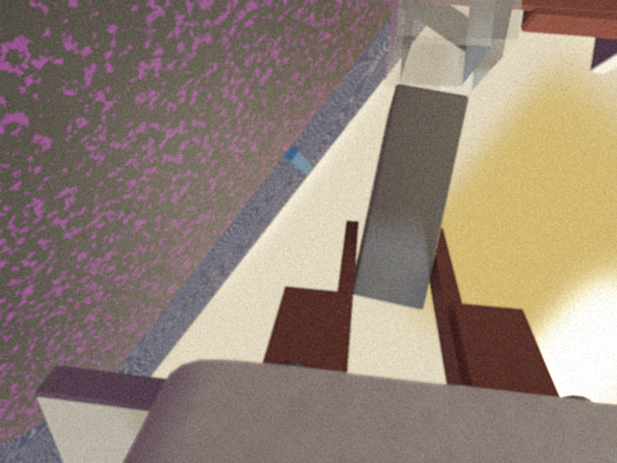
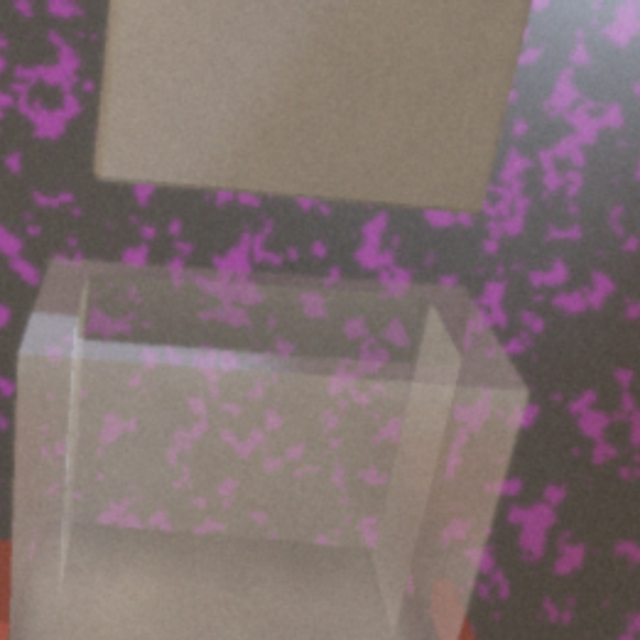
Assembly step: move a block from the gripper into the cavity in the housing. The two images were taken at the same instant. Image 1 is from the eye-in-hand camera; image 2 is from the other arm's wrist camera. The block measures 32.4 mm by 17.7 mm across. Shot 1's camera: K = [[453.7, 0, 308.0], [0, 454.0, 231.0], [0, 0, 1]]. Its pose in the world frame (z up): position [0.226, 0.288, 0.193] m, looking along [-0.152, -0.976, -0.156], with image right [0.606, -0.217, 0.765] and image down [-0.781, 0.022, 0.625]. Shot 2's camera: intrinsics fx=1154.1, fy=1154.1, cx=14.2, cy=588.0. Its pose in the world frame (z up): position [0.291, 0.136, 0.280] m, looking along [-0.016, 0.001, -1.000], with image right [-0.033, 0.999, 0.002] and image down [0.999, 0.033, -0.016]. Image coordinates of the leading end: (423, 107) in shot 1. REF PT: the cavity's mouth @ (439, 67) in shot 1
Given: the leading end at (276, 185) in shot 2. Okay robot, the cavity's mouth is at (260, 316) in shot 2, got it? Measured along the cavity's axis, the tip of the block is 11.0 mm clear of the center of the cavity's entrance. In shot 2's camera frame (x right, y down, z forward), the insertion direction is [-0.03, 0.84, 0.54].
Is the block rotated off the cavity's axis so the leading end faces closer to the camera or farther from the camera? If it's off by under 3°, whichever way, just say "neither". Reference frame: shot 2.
Closer
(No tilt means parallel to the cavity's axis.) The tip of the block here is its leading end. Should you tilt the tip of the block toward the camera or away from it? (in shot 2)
away
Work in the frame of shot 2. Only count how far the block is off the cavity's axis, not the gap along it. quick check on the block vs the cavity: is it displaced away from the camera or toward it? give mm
away from the camera, 3 mm
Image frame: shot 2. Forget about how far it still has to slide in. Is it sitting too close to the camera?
No
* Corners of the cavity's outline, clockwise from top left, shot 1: (411, 42), (493, 46), (460, 86), (399, 83)
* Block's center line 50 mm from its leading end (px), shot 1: (385, 285)
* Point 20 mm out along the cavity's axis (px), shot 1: (432, 141)
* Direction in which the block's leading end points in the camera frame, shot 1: [0.20, -0.98, -0.02]
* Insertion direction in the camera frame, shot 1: [0.08, -1.00, -0.04]
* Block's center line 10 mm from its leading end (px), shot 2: (296, 64)
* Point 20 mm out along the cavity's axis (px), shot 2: (295, 83)
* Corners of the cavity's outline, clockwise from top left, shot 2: (88, 273), (428, 296), (466, 368), (71, 339)
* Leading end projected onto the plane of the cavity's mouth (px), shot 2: (259, 304)
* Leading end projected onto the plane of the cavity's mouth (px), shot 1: (426, 67)
